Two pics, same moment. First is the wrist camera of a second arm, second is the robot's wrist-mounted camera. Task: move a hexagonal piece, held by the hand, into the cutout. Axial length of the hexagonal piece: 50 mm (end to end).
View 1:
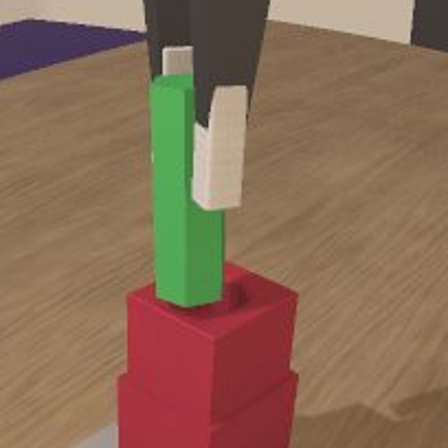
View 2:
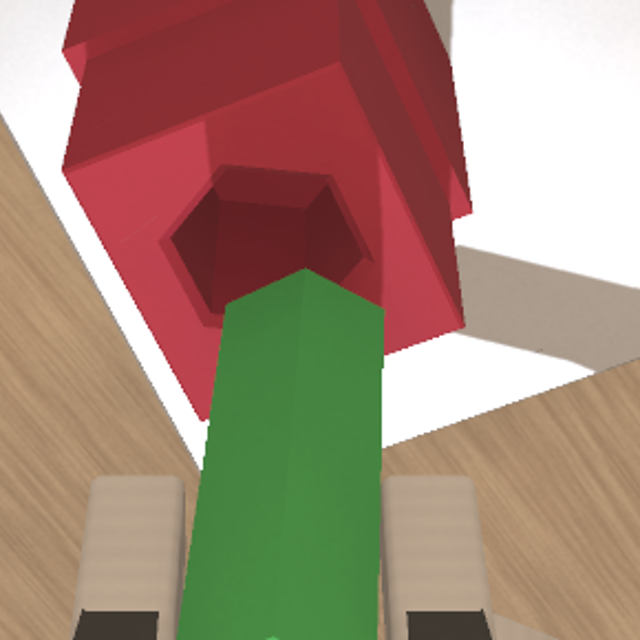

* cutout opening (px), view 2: [266, 252]
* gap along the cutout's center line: 4 mm
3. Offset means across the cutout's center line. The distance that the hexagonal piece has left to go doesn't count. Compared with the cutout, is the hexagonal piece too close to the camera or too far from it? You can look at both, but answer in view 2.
Too far
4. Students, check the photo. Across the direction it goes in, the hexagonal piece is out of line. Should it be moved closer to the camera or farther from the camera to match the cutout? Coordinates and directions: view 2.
Closer
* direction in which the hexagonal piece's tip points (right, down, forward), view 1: [0.02, 0.86, 0.52]
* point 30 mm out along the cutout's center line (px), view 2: [260, 435]
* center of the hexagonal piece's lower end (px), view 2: [304, 345]
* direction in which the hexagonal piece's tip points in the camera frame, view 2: [0.06, -0.46, 0.89]
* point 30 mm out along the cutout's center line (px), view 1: [219, 178]
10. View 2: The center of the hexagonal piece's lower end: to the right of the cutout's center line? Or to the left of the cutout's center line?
right
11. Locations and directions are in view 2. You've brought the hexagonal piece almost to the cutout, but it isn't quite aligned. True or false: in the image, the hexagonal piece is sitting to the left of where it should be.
False
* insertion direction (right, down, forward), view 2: [0.01, -0.44, 0.90]
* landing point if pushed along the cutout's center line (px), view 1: [190, 304]
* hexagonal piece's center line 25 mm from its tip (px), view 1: [190, 190]
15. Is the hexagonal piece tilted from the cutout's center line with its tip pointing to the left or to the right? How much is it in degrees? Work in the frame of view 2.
3 degrees right
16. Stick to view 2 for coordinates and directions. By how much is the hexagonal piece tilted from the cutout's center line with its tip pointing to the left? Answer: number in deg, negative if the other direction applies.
-3
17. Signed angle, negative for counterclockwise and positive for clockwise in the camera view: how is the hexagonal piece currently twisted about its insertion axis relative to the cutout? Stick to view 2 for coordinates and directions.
24°
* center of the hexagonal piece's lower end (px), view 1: [190, 290]
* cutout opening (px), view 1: [213, 292]
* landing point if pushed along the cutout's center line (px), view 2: [305, 322]
